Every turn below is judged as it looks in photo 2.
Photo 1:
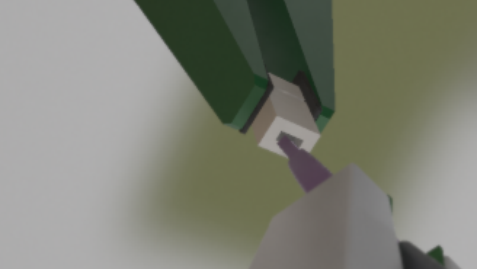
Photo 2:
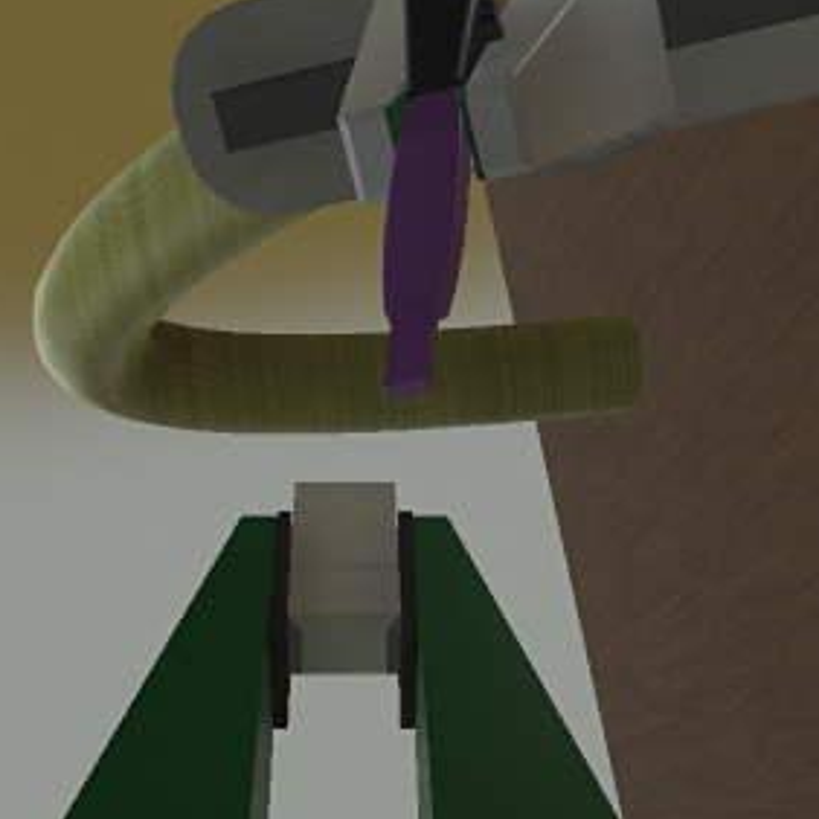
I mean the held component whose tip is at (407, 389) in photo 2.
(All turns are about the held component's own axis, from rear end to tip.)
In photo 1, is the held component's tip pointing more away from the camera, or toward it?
Away
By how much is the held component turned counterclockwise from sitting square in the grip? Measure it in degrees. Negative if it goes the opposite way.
0
